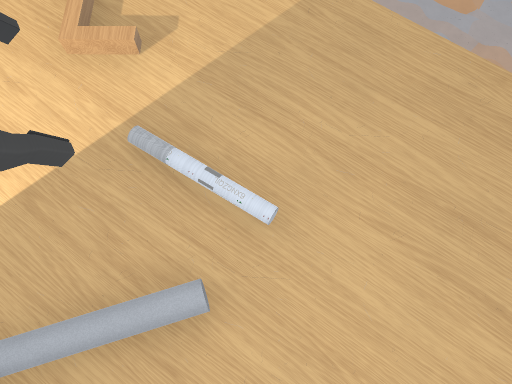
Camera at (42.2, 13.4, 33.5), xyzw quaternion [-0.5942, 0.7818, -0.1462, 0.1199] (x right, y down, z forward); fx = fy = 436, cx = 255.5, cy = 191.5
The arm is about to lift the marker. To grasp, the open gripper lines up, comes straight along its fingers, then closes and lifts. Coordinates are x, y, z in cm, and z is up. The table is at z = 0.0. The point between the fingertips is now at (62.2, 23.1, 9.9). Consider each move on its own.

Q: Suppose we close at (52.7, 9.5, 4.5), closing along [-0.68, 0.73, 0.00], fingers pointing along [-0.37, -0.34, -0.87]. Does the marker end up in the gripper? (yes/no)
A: no

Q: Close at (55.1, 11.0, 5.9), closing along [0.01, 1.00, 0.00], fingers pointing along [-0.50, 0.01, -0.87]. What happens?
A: The fingers miss it, and close on air.

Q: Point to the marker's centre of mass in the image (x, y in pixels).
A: (200, 173)

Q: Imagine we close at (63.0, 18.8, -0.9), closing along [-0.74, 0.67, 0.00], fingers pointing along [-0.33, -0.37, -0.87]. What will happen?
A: A finger hits the table on the way in.

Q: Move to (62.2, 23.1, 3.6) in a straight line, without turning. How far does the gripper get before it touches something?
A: All the way

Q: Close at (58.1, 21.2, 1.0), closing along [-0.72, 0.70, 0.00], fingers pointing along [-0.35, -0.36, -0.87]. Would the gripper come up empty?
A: Yes
